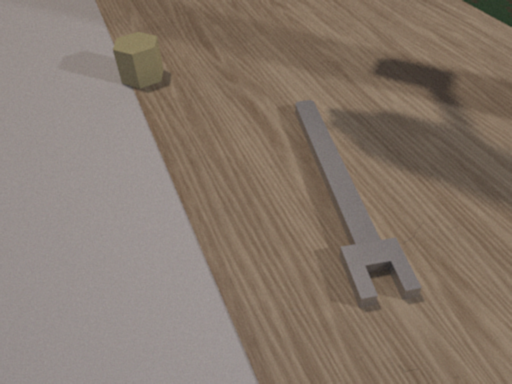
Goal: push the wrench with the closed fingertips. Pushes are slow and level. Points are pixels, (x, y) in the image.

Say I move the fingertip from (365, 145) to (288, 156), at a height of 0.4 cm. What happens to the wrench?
It slides, and turns counterclockwise by about 25° (seen from above).
